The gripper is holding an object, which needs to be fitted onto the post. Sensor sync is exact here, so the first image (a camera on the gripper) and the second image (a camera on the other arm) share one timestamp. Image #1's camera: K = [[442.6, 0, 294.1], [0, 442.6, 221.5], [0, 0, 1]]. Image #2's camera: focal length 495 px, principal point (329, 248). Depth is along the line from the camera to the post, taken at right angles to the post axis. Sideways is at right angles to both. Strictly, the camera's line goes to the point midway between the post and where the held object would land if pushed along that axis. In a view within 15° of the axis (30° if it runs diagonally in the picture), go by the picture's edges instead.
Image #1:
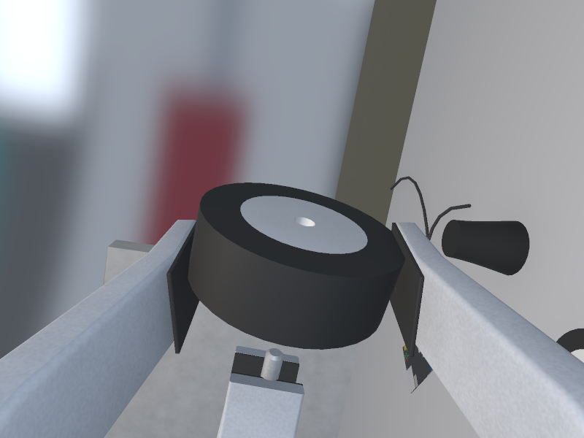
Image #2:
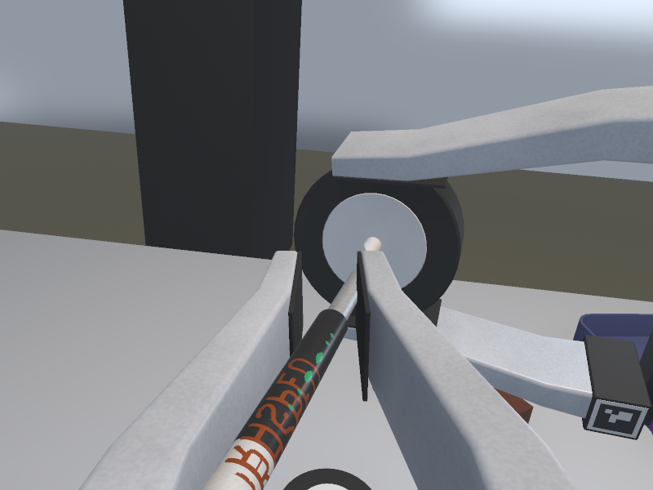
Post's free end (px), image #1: (275, 352)
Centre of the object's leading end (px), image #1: (286, 285)
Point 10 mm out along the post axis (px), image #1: (281, 326)
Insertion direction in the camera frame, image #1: [-0.21, 0.91, 0.37]
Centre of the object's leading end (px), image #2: (372, 245)
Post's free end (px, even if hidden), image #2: (359, 277)
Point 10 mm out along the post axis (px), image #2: (367, 264)
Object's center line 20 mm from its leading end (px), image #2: (384, 228)
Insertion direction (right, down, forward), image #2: [-0.30, 0.36, -0.89]
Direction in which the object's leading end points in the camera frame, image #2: [-0.30, 0.32, -0.90]
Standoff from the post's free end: 23.6 mm
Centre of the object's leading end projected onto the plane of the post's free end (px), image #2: (355, 272)
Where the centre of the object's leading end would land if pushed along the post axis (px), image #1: (271, 348)

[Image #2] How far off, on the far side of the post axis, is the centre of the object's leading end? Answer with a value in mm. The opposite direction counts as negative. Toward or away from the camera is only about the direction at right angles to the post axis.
-0.6

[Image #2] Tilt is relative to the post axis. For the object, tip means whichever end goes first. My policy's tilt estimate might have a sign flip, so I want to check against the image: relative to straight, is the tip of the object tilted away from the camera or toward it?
The tip is tilted toward the camera.

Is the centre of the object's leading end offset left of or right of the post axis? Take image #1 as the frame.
Left

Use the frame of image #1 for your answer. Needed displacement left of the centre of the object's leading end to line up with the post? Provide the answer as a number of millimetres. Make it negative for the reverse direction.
-1.5
